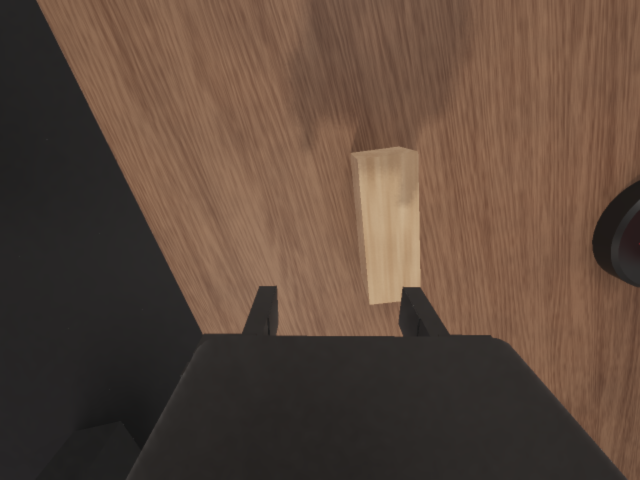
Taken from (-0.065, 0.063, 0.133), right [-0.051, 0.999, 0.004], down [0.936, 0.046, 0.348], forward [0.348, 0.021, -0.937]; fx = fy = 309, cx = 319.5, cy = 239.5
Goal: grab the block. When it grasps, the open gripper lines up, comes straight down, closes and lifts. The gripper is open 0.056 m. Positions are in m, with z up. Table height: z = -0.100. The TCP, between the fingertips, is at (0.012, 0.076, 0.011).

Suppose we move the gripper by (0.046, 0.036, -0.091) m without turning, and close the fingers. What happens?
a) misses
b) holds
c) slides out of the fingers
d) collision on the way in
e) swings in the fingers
c

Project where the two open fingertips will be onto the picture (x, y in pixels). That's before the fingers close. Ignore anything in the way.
(337, 294) and (408, 294)
